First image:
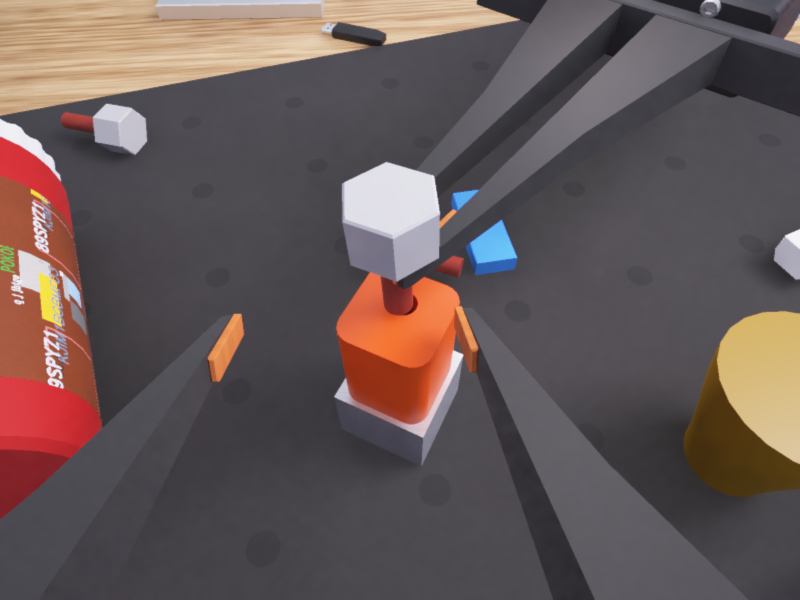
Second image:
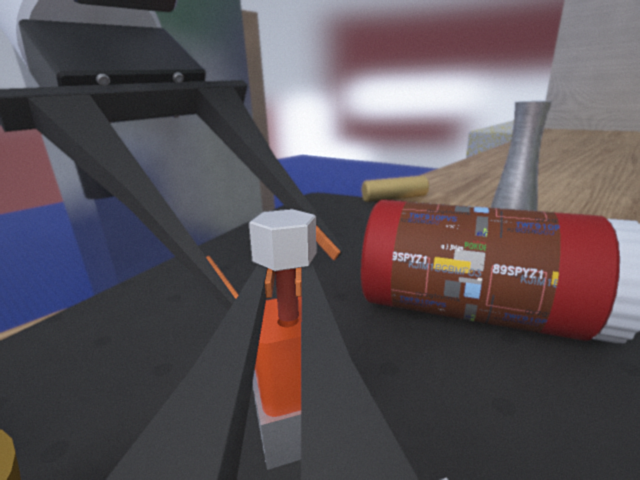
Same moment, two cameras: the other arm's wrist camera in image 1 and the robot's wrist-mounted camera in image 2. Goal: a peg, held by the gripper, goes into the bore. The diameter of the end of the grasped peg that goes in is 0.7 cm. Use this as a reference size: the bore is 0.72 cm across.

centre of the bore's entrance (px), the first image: x=403, y=303
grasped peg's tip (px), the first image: x=398, y=303
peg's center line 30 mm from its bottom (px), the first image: x=390, y=214
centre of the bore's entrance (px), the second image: x=287, y=321
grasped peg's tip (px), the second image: x=288, y=315
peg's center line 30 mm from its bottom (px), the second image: x=284, y=232
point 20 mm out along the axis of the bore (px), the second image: x=283, y=268
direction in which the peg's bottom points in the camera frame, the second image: [0.02, 0.93, 0.37]
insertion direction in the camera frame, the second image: [0.04, 0.92, 0.39]
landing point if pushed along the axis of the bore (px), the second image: x=288, y=318
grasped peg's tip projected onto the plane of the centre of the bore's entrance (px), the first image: x=398, y=306
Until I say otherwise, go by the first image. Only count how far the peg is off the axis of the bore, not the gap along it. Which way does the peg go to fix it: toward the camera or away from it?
Away from the camera, 1 mm.
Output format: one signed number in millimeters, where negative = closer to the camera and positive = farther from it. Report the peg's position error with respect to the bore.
-1
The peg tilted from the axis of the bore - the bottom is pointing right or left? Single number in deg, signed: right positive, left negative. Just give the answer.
2.1
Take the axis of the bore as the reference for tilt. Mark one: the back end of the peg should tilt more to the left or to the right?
right
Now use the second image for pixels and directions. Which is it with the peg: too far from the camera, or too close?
Too far from the camera, 1 mm.
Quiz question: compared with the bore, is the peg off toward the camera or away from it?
Away from it
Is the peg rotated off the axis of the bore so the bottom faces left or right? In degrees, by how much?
left, 1.4 degrees
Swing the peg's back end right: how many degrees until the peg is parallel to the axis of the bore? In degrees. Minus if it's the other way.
-1.4
